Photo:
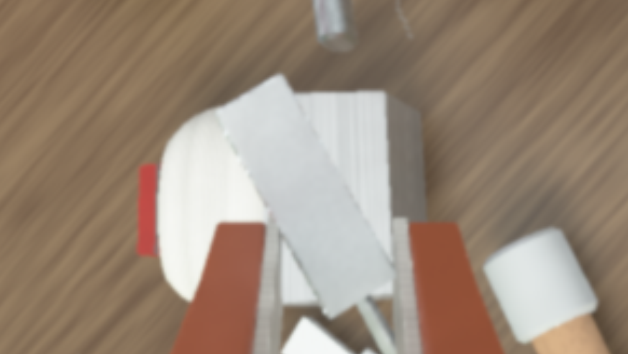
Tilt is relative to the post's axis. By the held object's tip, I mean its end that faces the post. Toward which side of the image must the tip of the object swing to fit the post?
Right
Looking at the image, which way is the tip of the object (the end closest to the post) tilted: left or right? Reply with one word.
left
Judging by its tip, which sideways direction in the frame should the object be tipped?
Right
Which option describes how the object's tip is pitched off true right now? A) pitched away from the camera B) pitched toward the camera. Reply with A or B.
B
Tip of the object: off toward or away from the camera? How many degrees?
Toward, 14°
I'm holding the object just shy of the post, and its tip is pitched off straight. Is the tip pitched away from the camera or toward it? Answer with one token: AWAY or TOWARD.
TOWARD
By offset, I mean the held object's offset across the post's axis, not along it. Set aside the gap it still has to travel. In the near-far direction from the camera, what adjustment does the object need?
Move it nearer the camera.
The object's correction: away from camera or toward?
Toward the camera.
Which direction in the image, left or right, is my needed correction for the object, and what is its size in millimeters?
Right, 9.7 mm
